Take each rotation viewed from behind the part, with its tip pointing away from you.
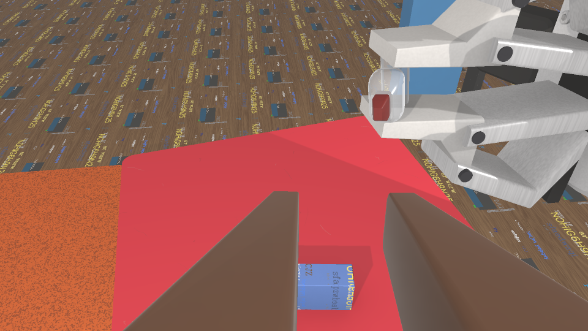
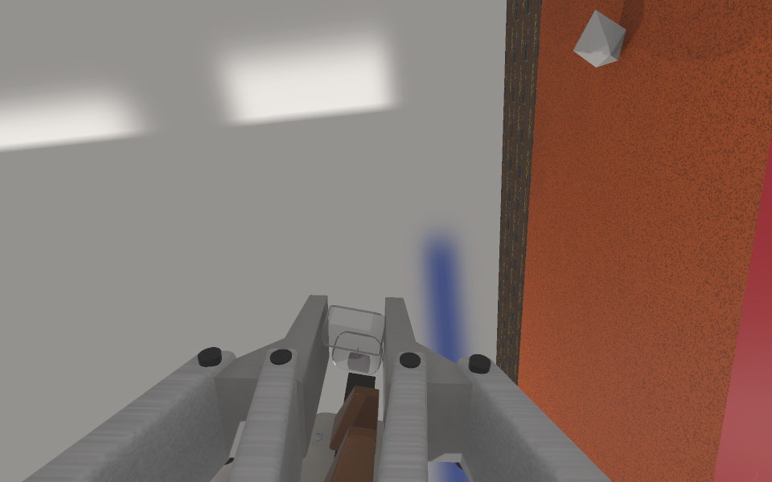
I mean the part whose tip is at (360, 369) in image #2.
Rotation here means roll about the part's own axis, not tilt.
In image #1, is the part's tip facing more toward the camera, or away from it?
Toward
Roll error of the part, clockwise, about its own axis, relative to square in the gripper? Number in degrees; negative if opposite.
10
